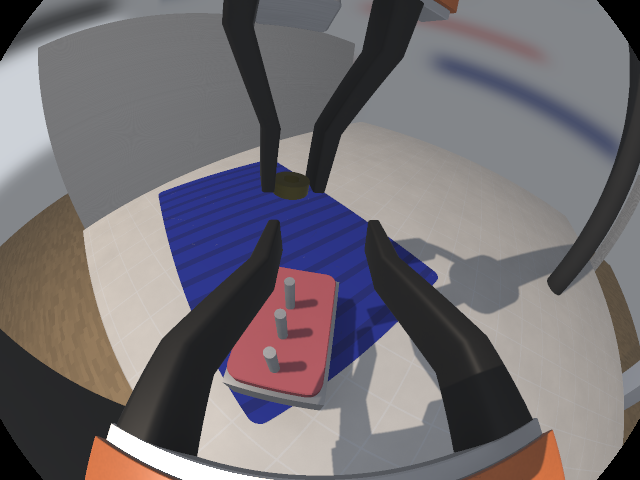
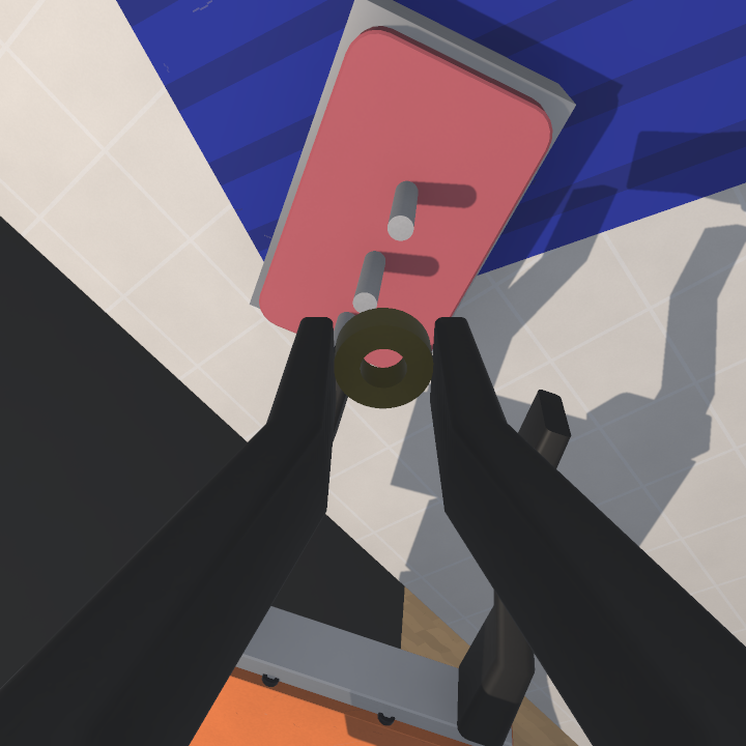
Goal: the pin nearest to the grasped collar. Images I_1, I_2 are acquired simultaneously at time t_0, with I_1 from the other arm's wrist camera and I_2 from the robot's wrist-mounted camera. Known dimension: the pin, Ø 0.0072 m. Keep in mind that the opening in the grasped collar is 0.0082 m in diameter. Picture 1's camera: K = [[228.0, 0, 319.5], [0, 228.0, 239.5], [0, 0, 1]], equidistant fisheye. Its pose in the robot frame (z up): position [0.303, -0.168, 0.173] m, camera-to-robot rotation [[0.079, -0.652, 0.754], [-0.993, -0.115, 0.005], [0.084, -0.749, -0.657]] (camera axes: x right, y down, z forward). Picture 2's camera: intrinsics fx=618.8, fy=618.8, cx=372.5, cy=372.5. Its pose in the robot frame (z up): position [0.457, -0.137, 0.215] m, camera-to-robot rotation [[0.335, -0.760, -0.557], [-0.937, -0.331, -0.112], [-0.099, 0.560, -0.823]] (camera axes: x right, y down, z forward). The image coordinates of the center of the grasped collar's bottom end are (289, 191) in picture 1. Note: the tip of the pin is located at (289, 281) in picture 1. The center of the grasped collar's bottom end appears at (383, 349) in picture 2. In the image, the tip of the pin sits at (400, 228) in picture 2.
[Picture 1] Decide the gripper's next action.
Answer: Tilt the grasped collar's tail end 5.6 deg to the left, pivoting on its leading end. Move the grasped collar 0.5 mm to the left and 2.4 mm toward the viewer. Then guide it straight on.
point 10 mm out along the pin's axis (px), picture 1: (289, 271)
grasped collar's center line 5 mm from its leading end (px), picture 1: (291, 181)
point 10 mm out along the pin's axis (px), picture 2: (398, 242)
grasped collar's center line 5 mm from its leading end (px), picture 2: (383, 364)
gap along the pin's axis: 65.9 mm
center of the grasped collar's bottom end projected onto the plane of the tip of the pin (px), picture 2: (404, 220)
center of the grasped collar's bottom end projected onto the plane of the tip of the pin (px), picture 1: (290, 278)
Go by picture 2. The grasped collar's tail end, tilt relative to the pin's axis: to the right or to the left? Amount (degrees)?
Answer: right, 5.6 deg
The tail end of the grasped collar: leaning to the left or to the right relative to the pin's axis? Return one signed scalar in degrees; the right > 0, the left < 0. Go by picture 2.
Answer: 5.6
